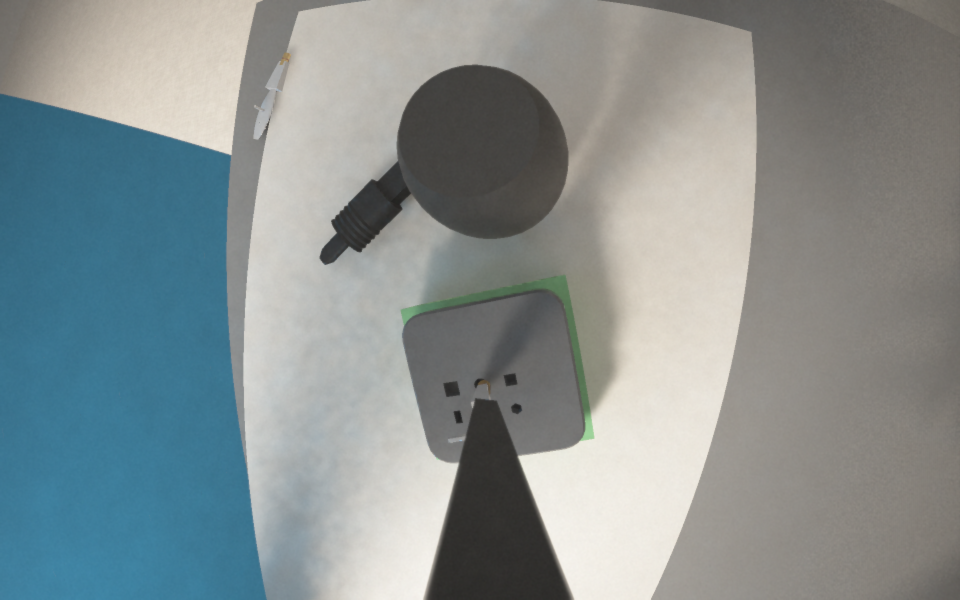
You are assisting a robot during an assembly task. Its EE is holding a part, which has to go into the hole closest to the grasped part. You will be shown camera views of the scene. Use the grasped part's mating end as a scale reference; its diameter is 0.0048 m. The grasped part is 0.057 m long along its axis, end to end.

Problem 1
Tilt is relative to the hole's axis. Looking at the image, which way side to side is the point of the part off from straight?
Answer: Left
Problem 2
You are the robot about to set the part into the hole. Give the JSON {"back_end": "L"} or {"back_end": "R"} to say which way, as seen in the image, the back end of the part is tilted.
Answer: {"back_end": "R"}
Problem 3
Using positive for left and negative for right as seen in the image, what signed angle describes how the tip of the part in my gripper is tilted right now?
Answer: 9°
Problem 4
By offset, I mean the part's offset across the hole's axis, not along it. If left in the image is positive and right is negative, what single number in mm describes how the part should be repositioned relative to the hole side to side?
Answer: +1.5 mm
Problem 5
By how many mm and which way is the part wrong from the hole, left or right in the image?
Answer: 1.5 mm right
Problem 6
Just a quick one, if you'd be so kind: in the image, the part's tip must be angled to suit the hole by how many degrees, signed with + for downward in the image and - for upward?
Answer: +7°
